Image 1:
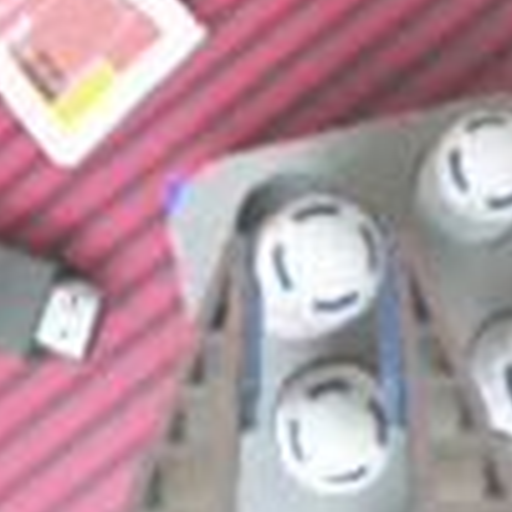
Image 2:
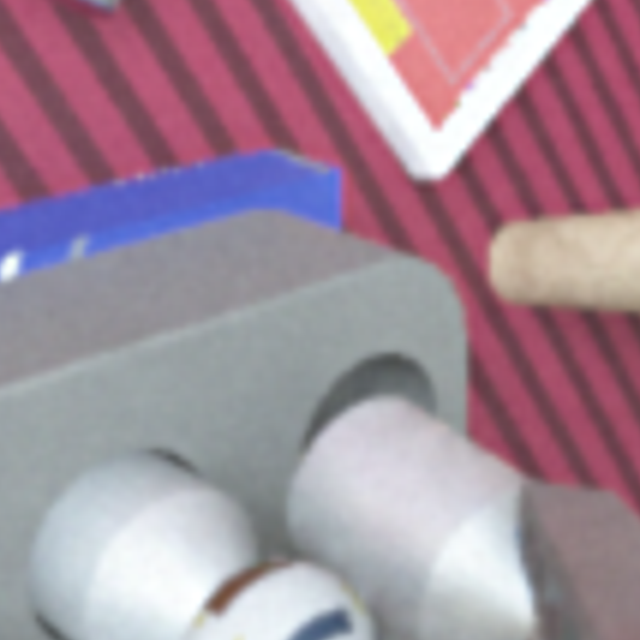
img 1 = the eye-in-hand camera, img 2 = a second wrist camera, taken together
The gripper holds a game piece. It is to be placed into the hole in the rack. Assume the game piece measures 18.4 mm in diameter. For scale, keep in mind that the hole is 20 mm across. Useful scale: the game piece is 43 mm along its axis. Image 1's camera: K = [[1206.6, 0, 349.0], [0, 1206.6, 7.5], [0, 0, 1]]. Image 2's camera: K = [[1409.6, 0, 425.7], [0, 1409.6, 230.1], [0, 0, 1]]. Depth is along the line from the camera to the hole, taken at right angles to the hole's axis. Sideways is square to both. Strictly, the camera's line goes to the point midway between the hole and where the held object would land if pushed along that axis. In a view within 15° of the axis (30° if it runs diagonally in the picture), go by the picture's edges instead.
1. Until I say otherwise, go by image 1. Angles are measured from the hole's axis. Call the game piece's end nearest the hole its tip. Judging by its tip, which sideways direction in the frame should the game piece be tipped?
Right
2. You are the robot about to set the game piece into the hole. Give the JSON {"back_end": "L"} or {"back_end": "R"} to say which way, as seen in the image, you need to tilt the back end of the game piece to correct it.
{"back_end": "L"}
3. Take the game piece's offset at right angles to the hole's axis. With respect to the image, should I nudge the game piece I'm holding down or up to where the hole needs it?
up
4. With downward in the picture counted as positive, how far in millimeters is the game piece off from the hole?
+8.3 mm
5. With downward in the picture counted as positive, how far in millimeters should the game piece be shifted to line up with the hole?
-8.3 mm
